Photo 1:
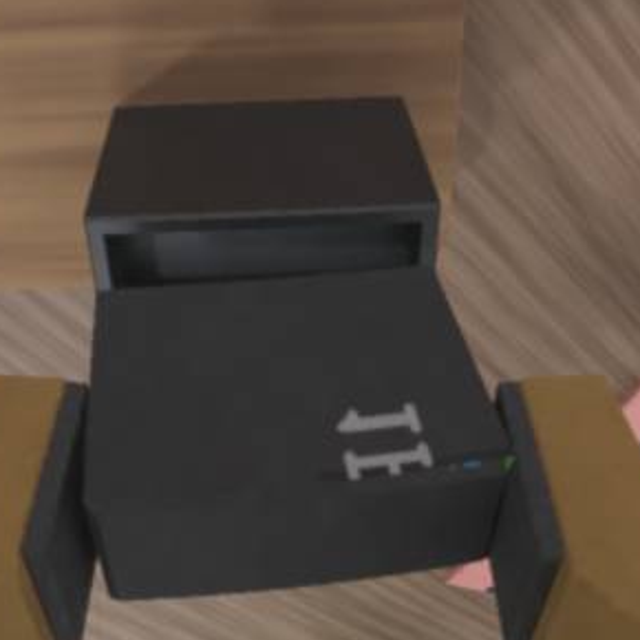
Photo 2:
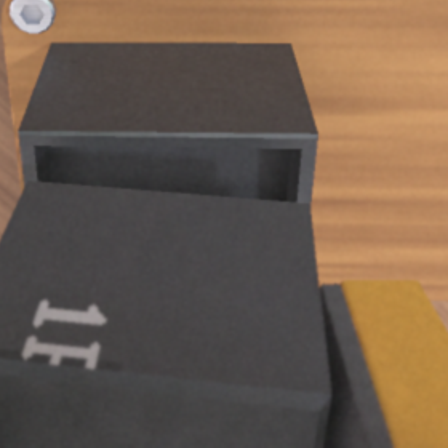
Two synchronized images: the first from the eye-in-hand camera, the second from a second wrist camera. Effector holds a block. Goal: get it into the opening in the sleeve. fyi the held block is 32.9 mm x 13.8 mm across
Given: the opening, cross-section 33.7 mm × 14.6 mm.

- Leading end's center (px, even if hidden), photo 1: [266, 327]
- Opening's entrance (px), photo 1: [265, 284]
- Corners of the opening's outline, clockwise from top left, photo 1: [102, 234], [422, 221], [414, 327], [120, 339]
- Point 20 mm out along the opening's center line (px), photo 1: [270, 416]
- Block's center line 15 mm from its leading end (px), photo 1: [285, 434]
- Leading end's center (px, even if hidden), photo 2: [165, 233]
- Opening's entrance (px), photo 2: [166, 194]
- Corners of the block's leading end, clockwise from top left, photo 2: [37, 183], [300, 204], [291, 283], [43, 260]
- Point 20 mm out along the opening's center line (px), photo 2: [163, 310]
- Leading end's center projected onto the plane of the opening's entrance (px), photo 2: [166, 195]
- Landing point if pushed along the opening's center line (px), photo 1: [265, 282]

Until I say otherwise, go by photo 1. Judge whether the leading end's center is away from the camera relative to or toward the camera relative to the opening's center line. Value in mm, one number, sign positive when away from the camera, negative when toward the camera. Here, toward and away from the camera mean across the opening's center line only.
-0.2

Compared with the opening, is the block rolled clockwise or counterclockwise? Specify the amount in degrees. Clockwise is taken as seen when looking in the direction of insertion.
1 degree clockwise

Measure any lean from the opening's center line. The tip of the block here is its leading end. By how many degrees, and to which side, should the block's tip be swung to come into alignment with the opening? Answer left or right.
5 degrees, right

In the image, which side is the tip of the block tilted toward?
Left
